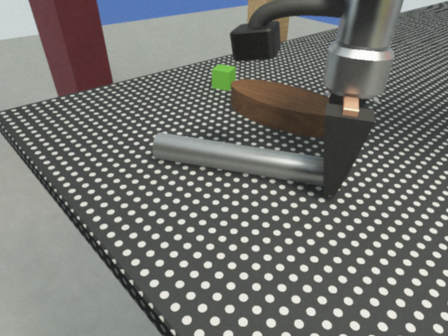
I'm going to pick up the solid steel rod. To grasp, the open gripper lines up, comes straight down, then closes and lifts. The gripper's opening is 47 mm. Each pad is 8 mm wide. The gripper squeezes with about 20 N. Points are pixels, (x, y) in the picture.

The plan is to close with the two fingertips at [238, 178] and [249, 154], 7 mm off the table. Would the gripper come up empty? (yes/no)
no
